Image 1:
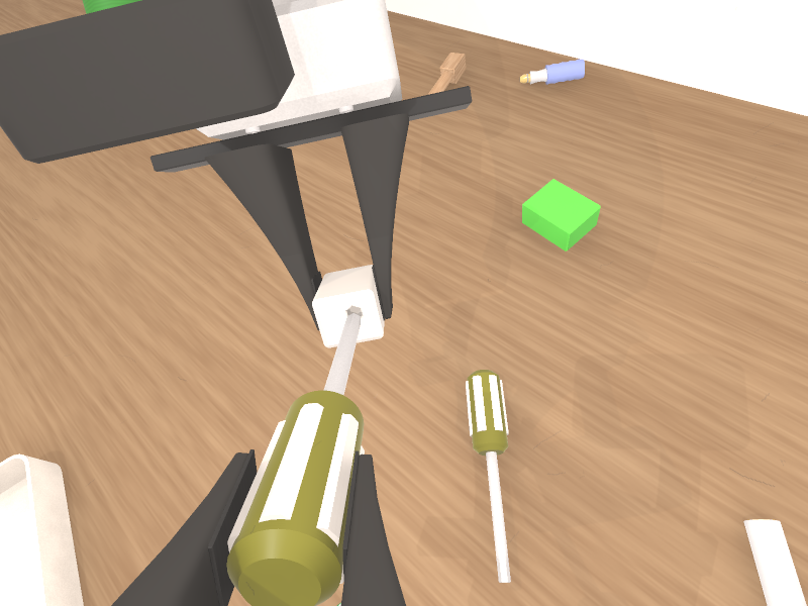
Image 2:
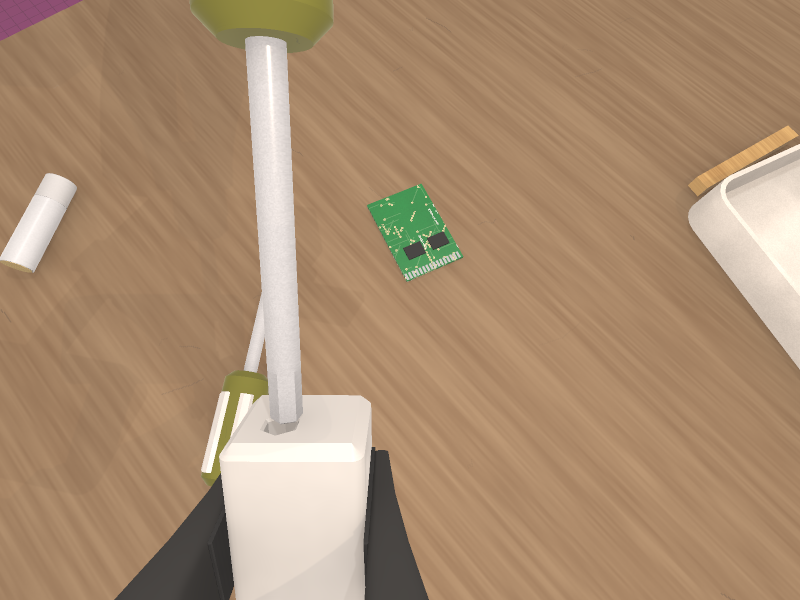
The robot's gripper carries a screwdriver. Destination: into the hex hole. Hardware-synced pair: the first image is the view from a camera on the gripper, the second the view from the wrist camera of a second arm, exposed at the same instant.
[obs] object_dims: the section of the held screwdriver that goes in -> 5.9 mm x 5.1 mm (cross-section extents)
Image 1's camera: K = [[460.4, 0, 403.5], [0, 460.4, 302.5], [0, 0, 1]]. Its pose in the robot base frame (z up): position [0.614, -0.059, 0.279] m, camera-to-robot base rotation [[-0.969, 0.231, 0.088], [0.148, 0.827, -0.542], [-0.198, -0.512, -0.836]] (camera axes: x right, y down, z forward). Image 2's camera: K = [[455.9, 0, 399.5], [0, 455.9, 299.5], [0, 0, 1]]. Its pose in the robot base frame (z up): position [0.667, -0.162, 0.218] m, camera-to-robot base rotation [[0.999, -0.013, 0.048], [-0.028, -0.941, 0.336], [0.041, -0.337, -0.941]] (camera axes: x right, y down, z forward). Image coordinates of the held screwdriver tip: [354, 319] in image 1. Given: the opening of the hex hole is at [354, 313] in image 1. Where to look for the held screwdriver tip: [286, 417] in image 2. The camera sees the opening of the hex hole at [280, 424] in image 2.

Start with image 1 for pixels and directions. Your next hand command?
Roll the screwdriver 11 deg counterclockwise, as seen from its tail end. Shift the screwdriver 2 mm toward the camera. Then push it straight in.
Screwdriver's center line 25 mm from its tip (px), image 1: [345, 349]
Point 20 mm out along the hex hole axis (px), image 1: [349, 337]
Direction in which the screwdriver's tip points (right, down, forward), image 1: [0.01, -0.38, 0.93]
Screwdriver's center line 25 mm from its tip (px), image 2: [279, 286]
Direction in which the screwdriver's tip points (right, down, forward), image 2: [-0.02, 0.96, 0.28]
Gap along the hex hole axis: 0 mm
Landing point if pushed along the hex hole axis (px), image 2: [287, 418]
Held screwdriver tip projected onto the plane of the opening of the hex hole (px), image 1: [354, 319]

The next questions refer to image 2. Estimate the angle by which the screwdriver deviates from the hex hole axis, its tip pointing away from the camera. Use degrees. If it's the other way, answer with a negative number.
1

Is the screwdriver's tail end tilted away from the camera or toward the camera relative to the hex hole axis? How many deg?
1 deg toward
